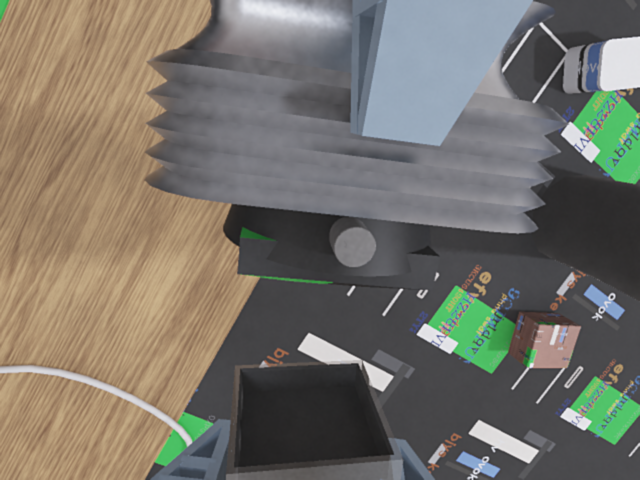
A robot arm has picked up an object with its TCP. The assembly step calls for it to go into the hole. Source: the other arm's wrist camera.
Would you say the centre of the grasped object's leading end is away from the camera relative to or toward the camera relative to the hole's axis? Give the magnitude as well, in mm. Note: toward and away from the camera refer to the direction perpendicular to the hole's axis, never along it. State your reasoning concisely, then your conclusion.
Tip at (322, 270), hole at (307, 405)
Gap along the axis ≈ 37.7 mm
Pushed straight in, it lands at (314, 429)
Its miss has a component of 23.6 px toward the camera
Scale that way ≈ 3.09 px/mm
Offset = 23.6 / 3.09 = 7.6 mm
Final answer: Toward, 7.6 mm
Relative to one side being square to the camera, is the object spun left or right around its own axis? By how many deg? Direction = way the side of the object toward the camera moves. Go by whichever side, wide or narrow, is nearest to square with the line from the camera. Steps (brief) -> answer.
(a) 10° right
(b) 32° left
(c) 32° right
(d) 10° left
Across its tip, its midline runs from (290, 267) to (354, 273)
Square to the camera, that would run from (290, 265) to (355, 275)
So it's rolled about 10° right
Final answer: a
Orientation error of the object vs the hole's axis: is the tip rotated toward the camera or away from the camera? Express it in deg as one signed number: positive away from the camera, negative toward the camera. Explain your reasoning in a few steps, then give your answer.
If it were straight, the object would be seen about 68° from end-on
It's seen about 69° from end-on
Its back end leans 69 - 68 = 1° away from the camera, so its tip points toward the camera
Final answer: -1
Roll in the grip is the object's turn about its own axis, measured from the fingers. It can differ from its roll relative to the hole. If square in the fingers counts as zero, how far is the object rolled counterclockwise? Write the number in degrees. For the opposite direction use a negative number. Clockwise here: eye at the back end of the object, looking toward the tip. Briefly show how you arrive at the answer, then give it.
Across its tip, its midline runs from (290, 267) to (354, 273)
Square in the fingers, that would run from (290, 269) to (353, 272)
So it's rolled about 6° clockwise
Final answer: -6
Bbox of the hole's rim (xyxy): [237, 364, 390, 464]
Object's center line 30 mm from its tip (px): (346, 109)
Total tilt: 5°
